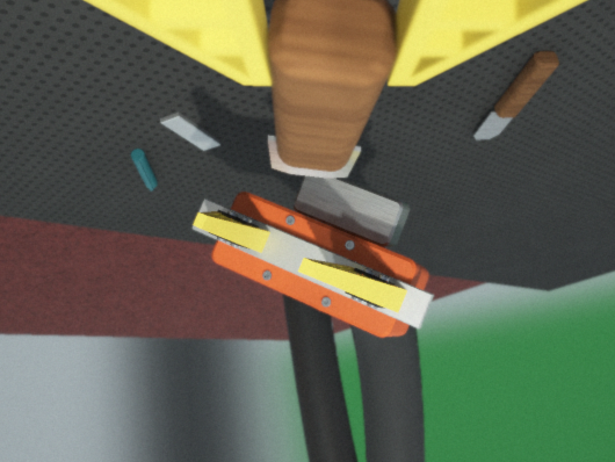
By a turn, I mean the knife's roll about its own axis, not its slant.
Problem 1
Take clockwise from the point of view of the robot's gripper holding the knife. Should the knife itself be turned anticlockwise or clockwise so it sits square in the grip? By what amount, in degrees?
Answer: anticlockwise, 7°
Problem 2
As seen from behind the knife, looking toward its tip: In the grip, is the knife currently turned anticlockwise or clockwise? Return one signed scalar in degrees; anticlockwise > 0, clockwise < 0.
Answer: -7
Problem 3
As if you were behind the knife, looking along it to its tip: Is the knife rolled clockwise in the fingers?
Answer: yes
